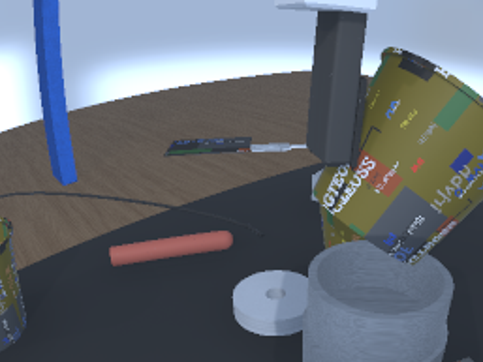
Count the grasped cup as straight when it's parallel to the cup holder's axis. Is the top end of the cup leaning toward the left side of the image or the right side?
Right side
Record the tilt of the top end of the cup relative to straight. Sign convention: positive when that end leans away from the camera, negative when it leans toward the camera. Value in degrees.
18.2°
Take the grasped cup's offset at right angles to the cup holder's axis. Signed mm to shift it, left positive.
-7.7 mm
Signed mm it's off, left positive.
7.7 mm
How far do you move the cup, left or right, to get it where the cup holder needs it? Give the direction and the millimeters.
7.7 mm right
